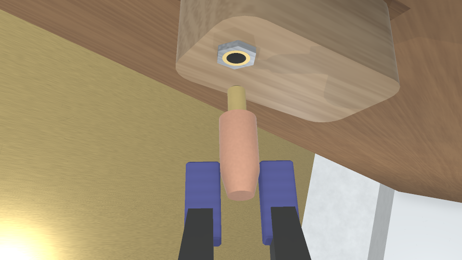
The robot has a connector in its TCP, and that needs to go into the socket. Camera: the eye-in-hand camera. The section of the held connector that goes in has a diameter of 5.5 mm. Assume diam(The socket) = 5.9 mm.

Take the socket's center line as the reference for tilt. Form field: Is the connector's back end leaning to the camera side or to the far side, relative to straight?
The back end leans 8° to the camera side.
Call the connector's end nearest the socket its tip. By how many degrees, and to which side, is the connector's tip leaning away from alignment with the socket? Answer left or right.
3 degrees, left
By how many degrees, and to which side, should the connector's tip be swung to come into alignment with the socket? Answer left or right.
3 degrees, right
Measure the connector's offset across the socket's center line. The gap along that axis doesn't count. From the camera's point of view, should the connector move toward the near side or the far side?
Toward the near side.
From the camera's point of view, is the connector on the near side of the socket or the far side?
The far side.
